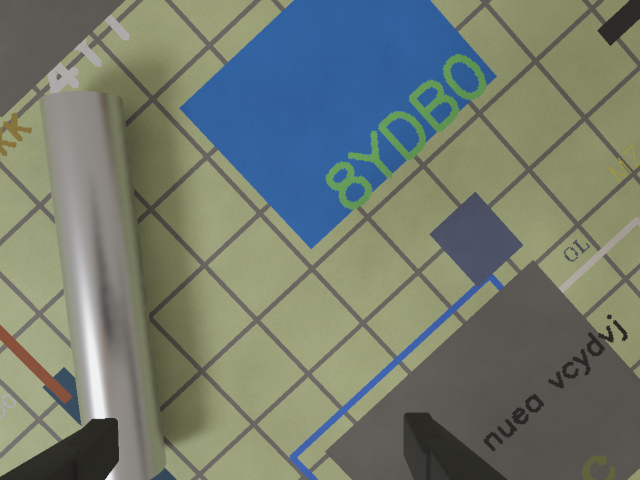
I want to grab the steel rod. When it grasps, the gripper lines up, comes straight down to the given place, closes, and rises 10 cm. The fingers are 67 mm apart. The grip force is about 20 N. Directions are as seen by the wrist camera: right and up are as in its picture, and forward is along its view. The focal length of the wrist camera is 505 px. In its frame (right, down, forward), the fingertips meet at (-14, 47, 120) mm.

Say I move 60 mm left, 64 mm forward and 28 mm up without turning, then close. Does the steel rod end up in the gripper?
Yes

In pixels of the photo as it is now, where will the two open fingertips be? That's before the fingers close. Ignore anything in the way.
(23, 291) and (209, 289)

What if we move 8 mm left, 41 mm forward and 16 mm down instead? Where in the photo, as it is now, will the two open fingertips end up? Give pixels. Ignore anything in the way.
(146, 437) and (358, 433)

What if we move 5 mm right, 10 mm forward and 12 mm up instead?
(154, 377) and (415, 373)

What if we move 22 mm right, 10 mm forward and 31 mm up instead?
(221, 300) and (481, 298)

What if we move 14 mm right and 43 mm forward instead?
(218, 386) and (425, 383)

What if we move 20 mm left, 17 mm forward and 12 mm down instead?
(68, 458) and (317, 453)
